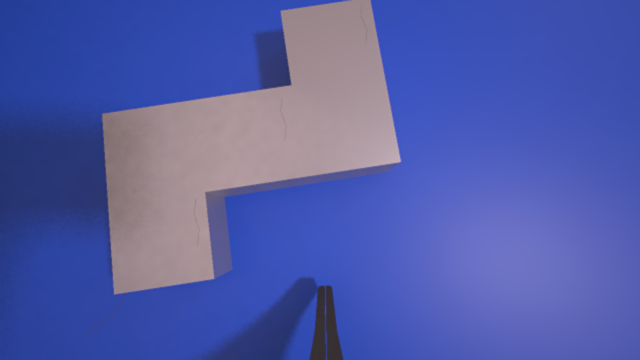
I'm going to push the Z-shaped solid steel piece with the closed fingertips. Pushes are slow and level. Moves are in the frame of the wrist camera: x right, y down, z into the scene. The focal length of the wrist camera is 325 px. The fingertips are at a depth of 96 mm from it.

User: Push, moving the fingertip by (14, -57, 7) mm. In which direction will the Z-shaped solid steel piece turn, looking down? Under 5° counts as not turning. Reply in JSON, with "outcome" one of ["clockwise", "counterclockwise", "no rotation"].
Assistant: {"outcome": "counterclockwise"}

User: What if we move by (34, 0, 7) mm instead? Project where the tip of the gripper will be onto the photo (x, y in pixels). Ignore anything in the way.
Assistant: (431, 281)

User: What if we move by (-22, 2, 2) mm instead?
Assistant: (253, 292)

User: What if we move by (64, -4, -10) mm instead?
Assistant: (565, 285)
